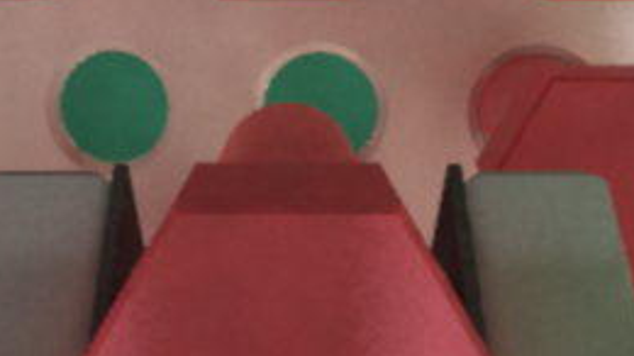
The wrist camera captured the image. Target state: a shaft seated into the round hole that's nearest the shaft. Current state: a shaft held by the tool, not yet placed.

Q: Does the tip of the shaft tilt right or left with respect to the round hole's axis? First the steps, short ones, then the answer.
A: Tip at (287, 170)
50 mm back along its center line: (287, 284)
If it were straight, that would be at (224, 290)
The difference has a component of 63.3 px right
At about 12.19 px/mm, that's 63.3 / 12.19 = 5.2 mm
Its tail end leans asin(5.2 / 50) = 6° that way, so its tip points left
So: Left
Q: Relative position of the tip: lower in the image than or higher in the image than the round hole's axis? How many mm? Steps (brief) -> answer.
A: Tip at (287, 170), round hole at (319, 111)
Gap along the axis ≈ 29.6 mm
Pushed straight in, it lands at (306, 134)
Its miss has a component of 23.7 px down in the image
Scale that way ≈ 6.18 px/mm
Offset = 23.7 / 6.18 = 3.8 mm
So: Lower, 3.8 mm
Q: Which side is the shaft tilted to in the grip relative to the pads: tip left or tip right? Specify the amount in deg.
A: 0°
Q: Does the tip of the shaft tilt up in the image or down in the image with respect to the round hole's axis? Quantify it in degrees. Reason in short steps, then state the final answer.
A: Tip at (287, 170)
50 mm back along its center line: (287, 284)
If it were straight, that would be at (224, 290)
The difference has a component of 7.2 px up in the image
At about 12.17 px/mm, that's 7.2 / 12.17 = 0.6 mm
Its tail end leans asin(0.6 / 50) = 1° that way, so its tip points down in the image
So: Down, 1°
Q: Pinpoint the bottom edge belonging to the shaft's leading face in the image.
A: (287, 238)
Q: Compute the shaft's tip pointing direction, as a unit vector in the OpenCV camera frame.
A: [0.00, -0.02, 1.00]
